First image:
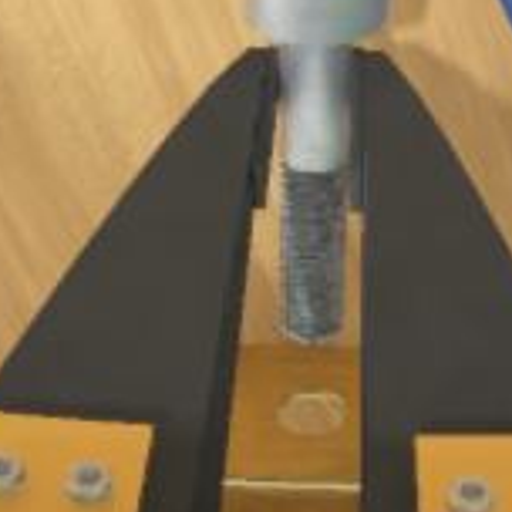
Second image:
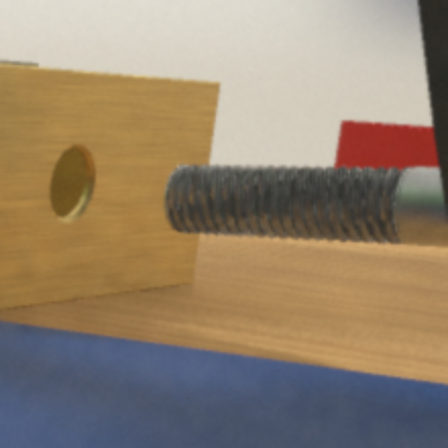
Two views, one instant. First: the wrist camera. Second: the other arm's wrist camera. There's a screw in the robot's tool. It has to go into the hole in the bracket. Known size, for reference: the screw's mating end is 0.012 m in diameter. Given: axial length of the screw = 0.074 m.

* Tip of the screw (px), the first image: [311, 322]
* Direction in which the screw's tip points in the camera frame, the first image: [-0.03, 0.90, 0.43]
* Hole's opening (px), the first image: [310, 411]
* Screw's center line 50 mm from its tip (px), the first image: [314, 88]
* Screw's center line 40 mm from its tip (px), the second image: [426, 207]
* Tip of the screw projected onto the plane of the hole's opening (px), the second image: [73, 182]
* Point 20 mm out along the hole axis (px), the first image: [311, 328]
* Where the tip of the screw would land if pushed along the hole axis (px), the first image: [310, 412]
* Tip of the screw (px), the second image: [180, 198]
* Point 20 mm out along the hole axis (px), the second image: [171, 199]
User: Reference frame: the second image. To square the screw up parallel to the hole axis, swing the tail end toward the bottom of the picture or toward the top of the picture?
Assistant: Down
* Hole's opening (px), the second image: [73, 183]
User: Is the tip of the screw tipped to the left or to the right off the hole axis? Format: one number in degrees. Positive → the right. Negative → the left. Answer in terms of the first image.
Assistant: 0
